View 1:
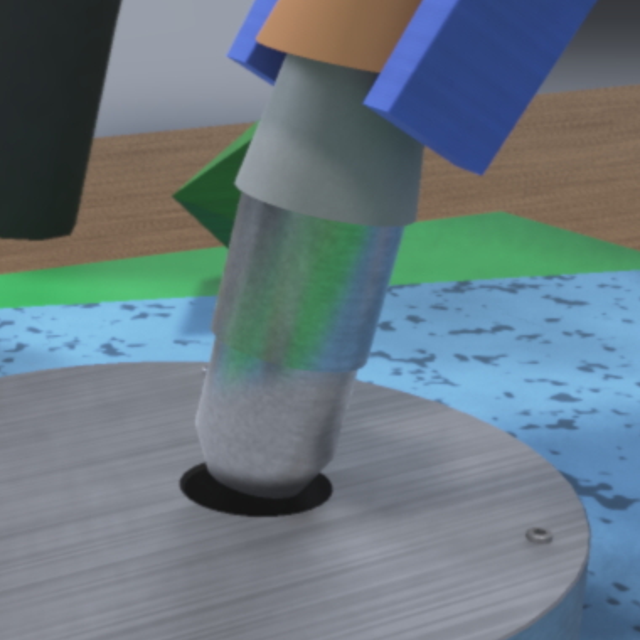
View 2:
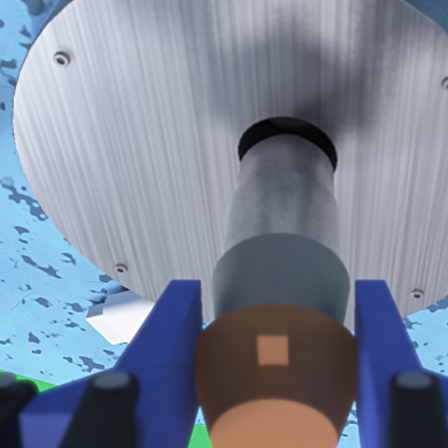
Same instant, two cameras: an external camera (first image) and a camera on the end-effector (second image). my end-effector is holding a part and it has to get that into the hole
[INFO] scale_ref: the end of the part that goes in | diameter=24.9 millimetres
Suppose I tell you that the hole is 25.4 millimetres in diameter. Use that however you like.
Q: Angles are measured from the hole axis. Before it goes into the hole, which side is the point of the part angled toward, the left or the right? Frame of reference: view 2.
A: It's angled toward the left.

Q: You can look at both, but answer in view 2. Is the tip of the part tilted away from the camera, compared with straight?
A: Yes

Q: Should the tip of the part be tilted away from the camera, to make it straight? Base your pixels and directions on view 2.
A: No

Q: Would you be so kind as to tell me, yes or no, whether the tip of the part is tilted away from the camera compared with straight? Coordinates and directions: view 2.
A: Yes
